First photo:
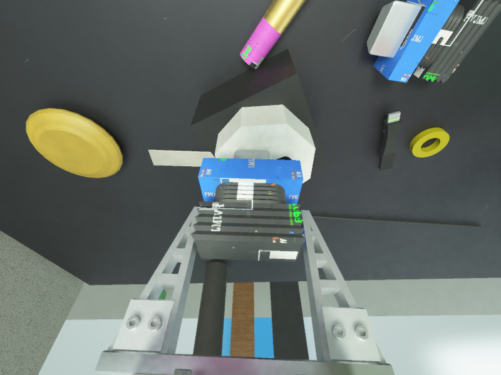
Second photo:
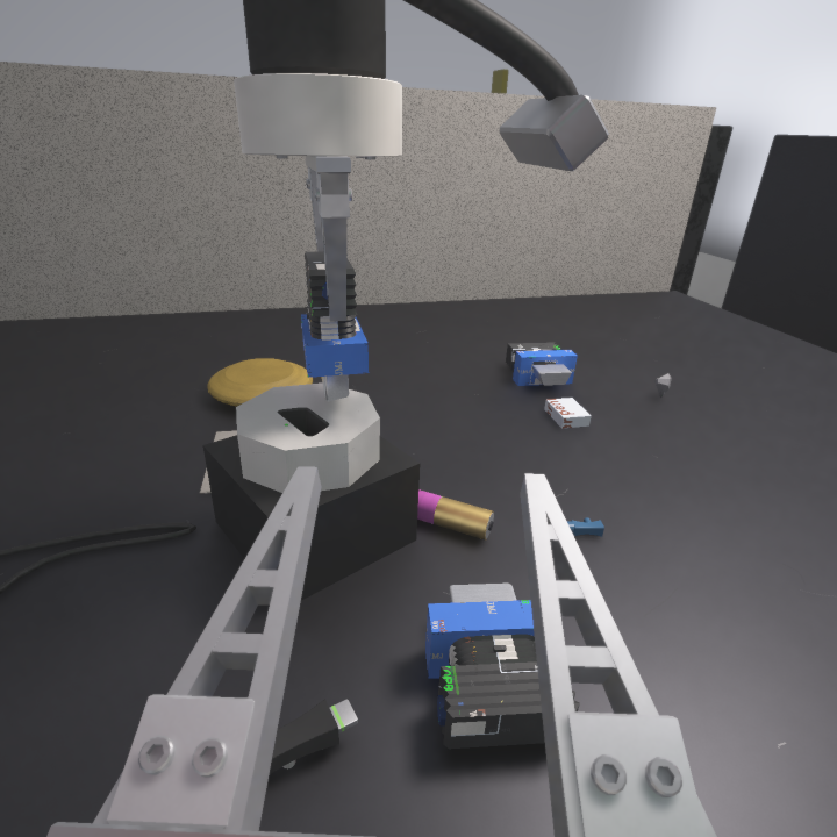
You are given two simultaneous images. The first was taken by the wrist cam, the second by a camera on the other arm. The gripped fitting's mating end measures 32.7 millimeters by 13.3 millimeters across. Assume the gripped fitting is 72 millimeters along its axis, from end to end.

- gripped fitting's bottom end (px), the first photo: (252, 156)
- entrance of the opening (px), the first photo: (274, 168)
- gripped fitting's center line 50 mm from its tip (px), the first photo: (249, 214)
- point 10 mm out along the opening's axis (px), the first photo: (275, 177)
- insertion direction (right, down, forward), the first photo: [0.00, -0.73, 0.68]
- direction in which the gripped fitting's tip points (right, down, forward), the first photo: [0.04, -0.74, 0.67]
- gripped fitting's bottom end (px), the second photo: (335, 389)
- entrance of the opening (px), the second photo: (305, 419)
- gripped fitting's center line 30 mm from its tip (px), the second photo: (332, 338)
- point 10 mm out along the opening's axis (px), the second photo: (304, 402)
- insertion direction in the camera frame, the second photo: [-0.04, 0.88, 0.47]
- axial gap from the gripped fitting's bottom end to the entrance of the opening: 8.1 mm
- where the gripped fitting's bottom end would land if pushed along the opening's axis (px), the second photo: (335, 402)
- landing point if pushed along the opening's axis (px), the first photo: (252, 149)
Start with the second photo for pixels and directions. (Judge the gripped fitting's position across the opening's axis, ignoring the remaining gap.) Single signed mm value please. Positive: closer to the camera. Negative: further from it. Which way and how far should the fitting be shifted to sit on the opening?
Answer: 19.1
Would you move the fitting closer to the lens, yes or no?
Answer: Yes
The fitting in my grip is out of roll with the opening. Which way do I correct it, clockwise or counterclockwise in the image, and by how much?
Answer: Counterclockwise, by 26.8°.
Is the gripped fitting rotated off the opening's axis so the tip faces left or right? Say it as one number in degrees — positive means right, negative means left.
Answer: 1.1
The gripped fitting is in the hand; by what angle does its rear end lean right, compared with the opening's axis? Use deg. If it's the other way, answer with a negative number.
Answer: -1.1
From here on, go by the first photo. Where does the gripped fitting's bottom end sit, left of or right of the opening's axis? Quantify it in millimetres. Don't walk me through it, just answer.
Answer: left, 16.4 mm
